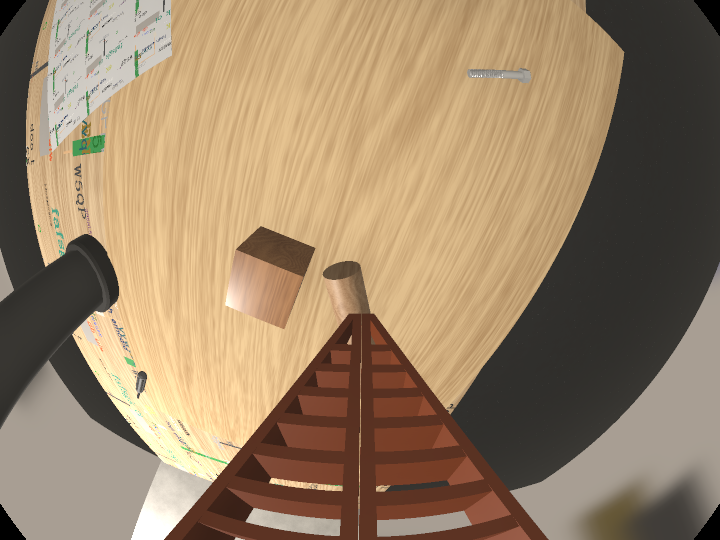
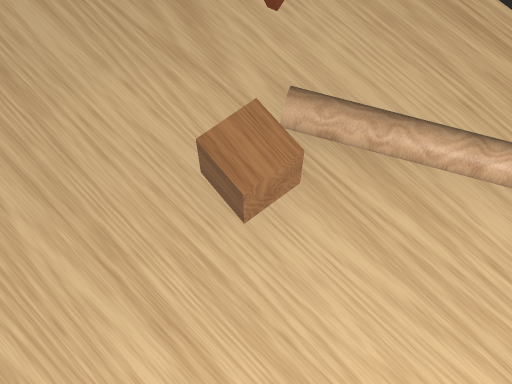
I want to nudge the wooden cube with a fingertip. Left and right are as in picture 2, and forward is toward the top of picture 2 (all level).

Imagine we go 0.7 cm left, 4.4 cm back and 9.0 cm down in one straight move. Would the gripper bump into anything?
Yes.
